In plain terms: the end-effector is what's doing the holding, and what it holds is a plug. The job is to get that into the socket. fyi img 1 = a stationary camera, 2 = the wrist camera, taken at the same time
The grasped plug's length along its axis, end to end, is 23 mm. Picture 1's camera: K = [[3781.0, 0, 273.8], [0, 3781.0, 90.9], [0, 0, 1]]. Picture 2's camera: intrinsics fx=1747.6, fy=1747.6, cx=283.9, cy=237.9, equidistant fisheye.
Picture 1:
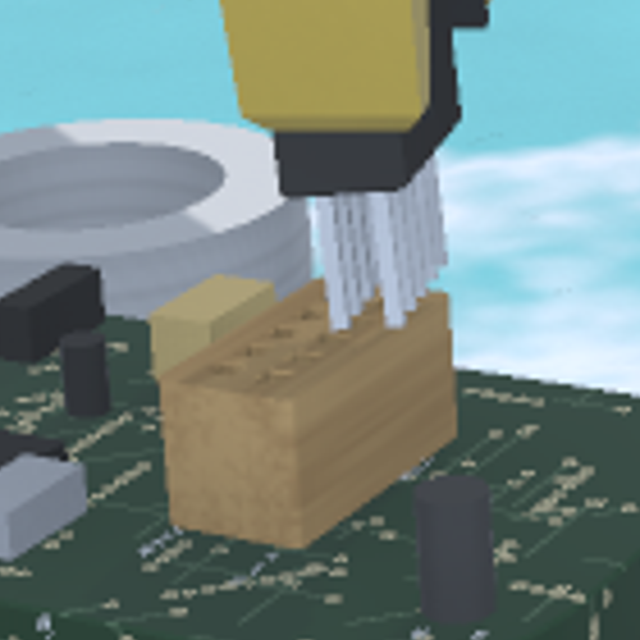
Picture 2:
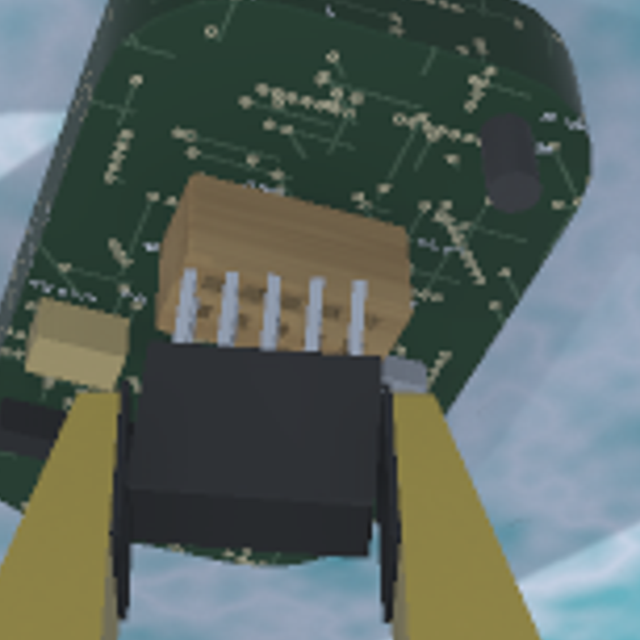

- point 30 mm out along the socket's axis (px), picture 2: [287, 604]
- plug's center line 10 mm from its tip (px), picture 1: [372, 144]
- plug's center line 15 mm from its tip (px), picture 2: [258, 438]
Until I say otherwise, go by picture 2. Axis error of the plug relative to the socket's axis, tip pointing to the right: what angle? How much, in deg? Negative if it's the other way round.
5
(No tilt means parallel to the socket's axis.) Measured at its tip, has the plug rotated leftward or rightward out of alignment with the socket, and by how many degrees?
Rightward, 5°
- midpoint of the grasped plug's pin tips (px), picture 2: [274, 293]
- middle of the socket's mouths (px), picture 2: [284, 318]
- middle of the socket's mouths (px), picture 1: [306, 335]
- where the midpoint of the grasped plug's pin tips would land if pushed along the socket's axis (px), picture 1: [394, 331]
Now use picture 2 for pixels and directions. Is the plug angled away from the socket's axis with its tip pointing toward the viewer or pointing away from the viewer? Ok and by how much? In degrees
toward, 4°
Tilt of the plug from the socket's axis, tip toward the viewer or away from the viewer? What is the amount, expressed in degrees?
toward, 4°
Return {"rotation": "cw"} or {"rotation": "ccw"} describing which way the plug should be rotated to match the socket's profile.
{"rotation": "cw"}
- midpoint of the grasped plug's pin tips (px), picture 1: [391, 296]
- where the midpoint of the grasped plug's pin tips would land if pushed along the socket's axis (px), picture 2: [274, 272]
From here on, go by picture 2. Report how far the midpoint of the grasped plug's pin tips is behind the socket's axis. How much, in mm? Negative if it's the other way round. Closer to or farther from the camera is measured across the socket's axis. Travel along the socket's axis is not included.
-5.5
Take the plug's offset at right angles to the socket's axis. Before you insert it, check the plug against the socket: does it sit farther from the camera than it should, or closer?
Closer
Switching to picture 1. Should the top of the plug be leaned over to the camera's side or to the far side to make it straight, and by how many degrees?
To the camera's side, 6 degrees.
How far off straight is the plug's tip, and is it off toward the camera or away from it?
6°, toward the camera
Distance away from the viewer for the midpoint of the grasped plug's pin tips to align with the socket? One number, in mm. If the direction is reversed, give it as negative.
0.4
